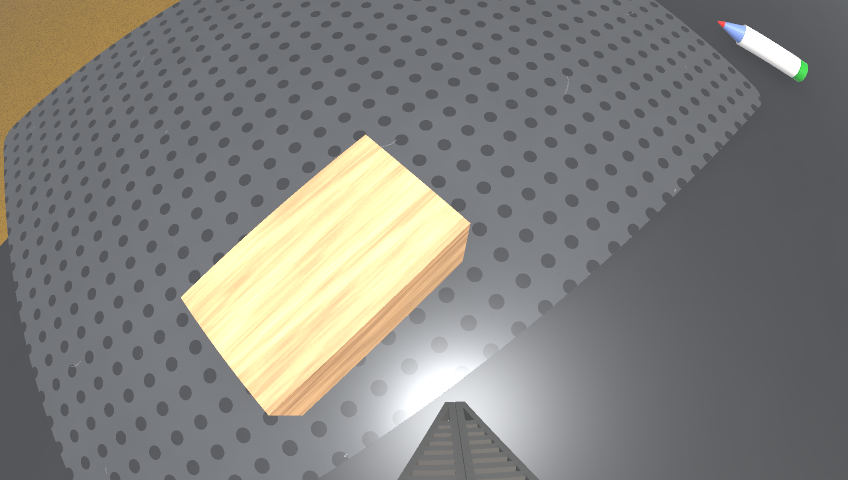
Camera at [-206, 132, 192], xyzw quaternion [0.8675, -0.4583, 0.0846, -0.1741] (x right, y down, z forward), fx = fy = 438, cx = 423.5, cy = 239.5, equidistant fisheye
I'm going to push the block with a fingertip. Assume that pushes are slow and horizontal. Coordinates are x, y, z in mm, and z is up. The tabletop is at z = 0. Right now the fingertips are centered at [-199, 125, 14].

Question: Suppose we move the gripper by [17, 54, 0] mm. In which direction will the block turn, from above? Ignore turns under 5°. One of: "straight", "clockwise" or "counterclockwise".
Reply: counterclockwise
